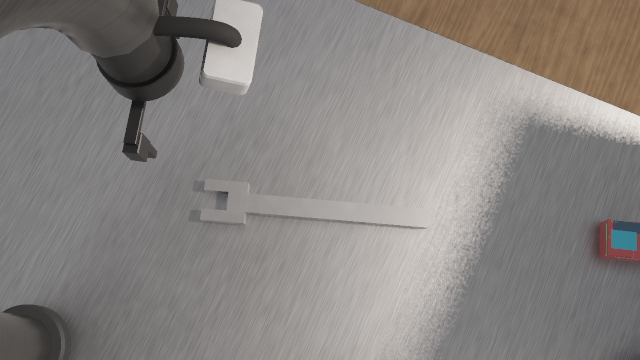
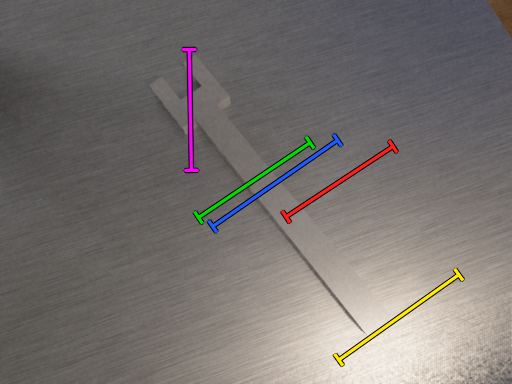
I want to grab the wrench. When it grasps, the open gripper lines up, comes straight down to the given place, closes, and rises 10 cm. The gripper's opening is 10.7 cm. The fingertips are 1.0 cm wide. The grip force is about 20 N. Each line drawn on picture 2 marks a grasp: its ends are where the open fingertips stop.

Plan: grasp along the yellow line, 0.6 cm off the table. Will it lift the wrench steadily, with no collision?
No.
